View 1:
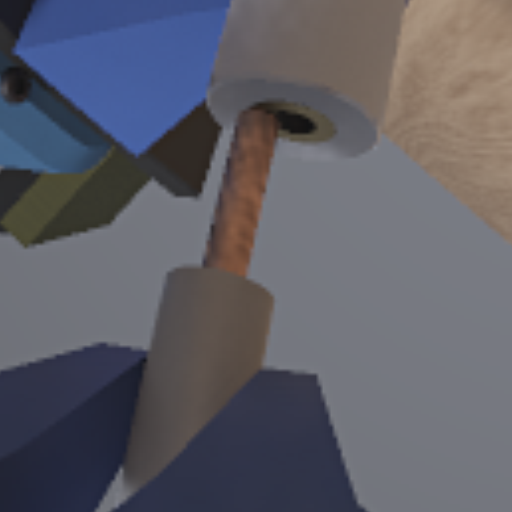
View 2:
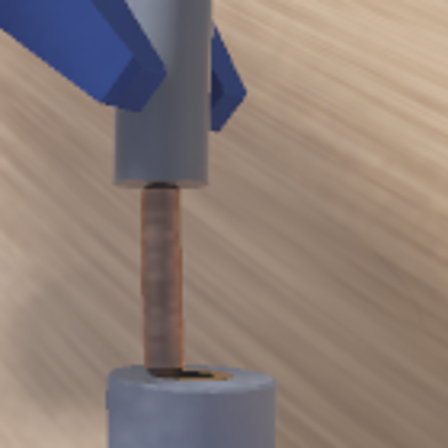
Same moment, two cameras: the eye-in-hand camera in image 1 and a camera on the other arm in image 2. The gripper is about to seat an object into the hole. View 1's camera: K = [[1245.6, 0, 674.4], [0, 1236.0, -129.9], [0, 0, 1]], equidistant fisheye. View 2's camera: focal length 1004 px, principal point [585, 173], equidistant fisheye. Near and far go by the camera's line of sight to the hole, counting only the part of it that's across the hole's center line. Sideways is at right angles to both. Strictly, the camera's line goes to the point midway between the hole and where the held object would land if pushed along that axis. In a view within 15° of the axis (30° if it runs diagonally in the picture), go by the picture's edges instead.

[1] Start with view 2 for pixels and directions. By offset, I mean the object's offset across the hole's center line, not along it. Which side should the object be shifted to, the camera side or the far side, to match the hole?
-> The far side, 1.6 mm.
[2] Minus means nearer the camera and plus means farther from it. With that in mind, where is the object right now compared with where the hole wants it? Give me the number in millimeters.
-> -1.6 mm
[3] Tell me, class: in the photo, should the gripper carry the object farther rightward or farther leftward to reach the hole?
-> It should carry it farther rightward.
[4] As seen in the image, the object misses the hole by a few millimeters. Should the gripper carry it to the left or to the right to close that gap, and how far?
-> To the right, 2.6 mm
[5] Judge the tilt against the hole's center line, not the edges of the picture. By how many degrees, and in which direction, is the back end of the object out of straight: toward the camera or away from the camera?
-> 4°, away from the camera
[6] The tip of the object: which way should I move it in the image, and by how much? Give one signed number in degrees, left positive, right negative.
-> 3°
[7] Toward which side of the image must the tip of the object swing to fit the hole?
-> Left
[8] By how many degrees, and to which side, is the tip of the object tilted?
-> 3° to the right
